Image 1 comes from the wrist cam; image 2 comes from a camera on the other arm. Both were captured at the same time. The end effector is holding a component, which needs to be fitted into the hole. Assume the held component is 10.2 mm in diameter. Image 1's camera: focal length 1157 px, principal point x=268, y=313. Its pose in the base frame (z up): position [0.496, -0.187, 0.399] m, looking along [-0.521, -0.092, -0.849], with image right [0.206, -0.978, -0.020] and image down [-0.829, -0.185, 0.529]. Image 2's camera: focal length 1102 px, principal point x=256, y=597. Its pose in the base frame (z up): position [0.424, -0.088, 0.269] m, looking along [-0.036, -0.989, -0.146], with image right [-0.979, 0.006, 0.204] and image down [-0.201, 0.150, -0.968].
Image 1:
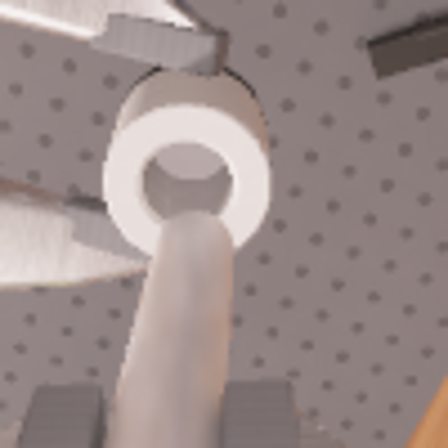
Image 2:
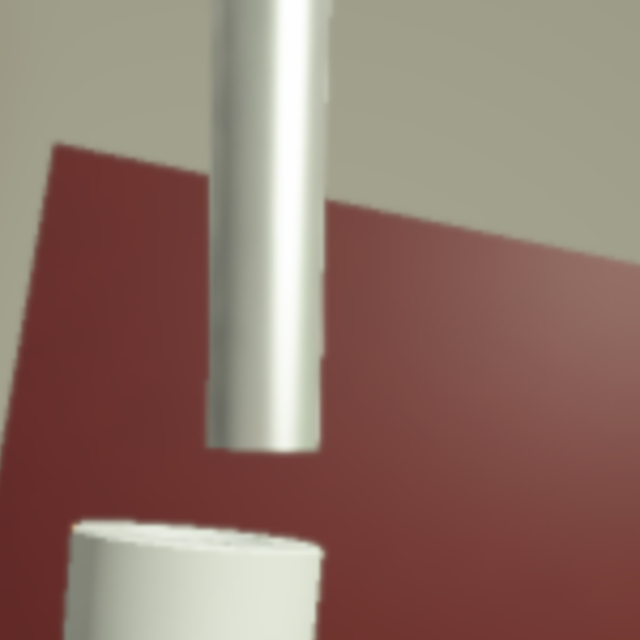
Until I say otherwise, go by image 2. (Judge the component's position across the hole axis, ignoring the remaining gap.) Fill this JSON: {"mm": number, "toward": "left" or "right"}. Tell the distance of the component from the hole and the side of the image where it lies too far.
{"mm": 5.2, "toward": "right"}
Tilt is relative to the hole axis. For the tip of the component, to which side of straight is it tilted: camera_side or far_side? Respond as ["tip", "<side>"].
["tip", "far_side"]
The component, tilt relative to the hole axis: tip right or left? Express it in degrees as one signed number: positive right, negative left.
+4.6
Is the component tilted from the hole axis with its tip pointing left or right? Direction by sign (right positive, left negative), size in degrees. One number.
+4.6
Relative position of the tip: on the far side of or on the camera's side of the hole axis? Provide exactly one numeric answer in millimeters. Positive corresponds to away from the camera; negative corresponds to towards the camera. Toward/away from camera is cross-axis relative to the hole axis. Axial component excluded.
+2.0
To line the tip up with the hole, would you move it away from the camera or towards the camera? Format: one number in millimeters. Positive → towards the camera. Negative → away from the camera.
+2.0
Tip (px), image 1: x=195, y=248
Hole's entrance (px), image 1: x=187, y=186
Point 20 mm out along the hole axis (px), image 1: x=183, y=244
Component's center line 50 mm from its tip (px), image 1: x=167, y=422
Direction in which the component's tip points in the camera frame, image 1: [-0.01, -0.36, 0.93]
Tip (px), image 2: x=263, y=448
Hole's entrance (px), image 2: x=198, y=535
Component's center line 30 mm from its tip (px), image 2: x=269, y=101
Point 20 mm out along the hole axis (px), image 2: x=218, y=310
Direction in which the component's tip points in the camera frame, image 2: [-0.02, 0.99, 0.16]
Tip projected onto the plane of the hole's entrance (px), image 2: x=254, y=539
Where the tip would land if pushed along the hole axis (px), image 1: x=196, y=224
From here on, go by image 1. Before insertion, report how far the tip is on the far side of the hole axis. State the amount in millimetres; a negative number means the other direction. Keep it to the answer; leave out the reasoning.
+5.3
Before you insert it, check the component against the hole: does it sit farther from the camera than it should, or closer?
Farther
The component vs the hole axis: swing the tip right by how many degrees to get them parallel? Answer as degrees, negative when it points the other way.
-1.8
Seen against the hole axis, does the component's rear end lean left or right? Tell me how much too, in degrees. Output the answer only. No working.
Left, 1.8°
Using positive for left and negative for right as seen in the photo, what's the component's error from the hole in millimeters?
-1.5 mm
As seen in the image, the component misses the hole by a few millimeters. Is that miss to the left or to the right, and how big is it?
To the right, 1.5 mm
